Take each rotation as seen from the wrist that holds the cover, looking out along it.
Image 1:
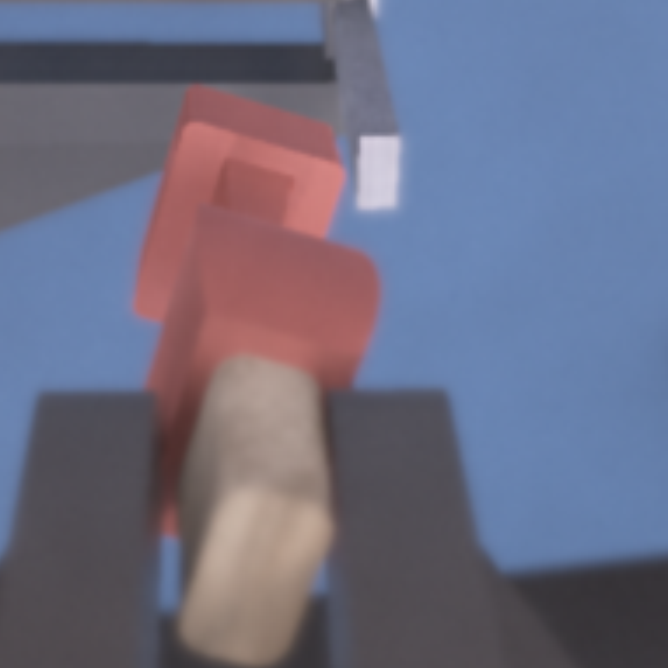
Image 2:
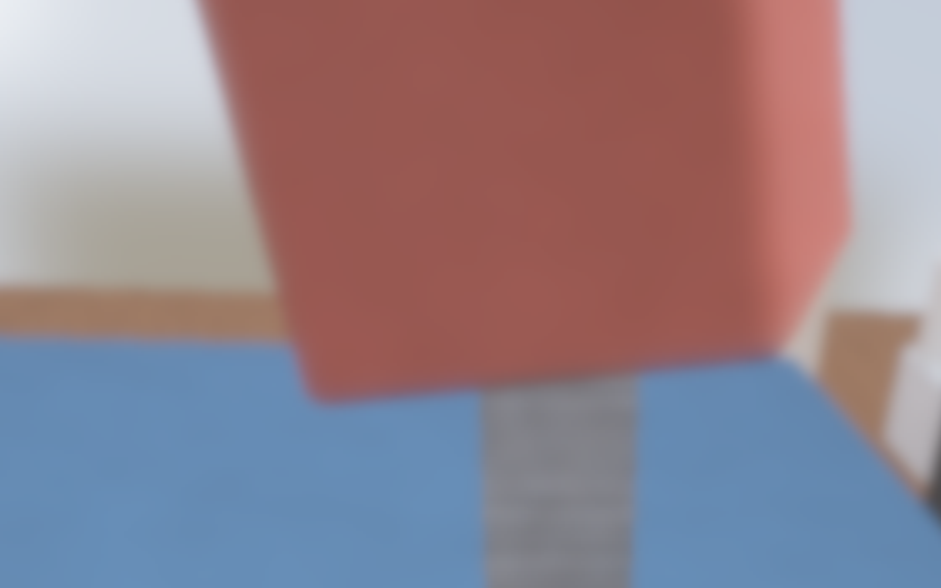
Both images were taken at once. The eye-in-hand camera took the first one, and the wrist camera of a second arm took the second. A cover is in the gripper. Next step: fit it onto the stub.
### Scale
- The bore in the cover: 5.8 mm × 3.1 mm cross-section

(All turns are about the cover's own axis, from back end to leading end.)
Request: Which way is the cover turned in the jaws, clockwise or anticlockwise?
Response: clockwise
